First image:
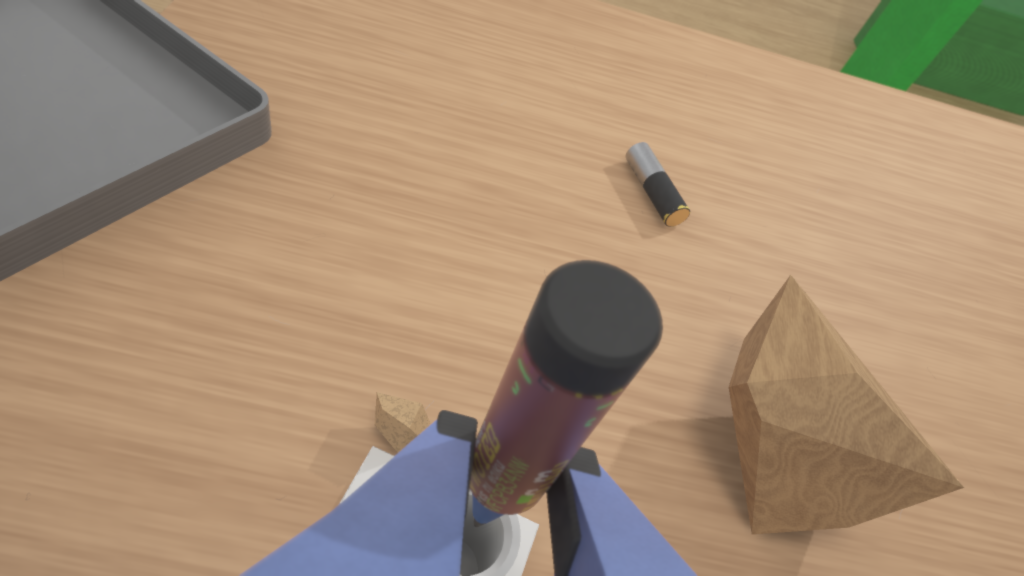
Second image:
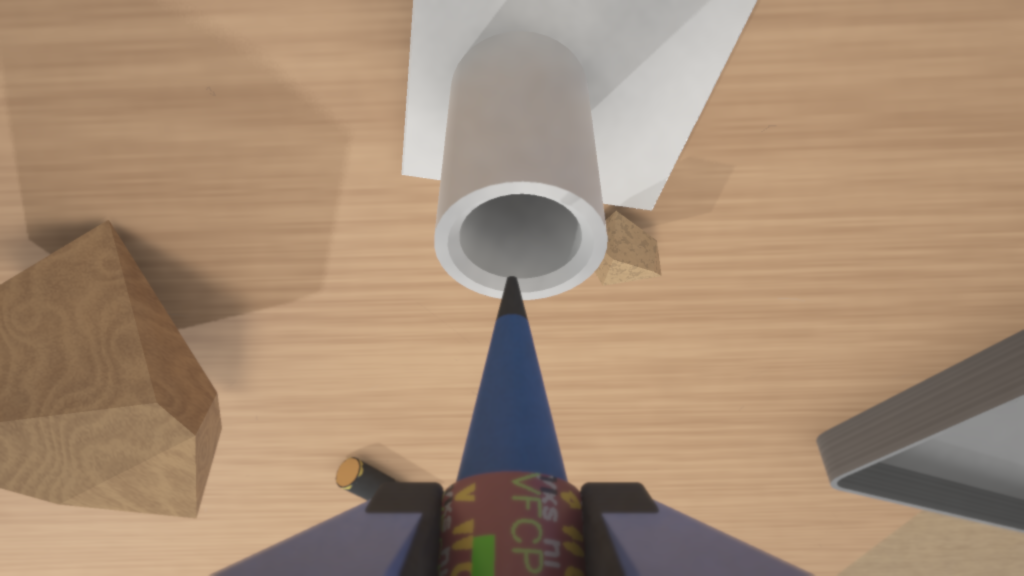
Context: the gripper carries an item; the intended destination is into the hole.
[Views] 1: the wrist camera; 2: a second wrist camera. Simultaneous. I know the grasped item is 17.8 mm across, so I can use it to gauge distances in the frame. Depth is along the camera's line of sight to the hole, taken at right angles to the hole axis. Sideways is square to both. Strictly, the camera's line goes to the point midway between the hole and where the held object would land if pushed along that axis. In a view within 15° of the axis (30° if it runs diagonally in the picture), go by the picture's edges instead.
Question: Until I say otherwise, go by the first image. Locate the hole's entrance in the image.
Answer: [466, 531]
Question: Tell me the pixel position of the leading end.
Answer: [476, 523]
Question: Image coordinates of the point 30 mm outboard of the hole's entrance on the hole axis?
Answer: [488, 493]
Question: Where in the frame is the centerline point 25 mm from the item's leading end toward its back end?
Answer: [496, 491]
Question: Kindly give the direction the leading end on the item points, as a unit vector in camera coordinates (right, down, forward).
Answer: [-0.22, 0.59, 0.78]
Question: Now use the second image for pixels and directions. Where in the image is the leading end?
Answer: [512, 279]
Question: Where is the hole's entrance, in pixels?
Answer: [520, 247]
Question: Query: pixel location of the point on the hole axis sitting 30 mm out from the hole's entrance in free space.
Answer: [522, 404]
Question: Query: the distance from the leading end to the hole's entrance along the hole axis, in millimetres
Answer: 6.8
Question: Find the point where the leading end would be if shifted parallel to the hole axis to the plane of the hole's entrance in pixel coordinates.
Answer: [512, 248]
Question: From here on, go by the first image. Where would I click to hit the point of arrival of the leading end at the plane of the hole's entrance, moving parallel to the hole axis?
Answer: [472, 531]
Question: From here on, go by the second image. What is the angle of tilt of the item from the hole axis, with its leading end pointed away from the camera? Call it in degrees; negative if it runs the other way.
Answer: 0
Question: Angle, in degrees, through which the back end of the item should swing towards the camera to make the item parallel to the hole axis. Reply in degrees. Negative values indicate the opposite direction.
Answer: 0
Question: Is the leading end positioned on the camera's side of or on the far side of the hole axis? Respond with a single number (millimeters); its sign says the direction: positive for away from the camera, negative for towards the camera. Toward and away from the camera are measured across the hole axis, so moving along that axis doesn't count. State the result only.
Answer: +0.4
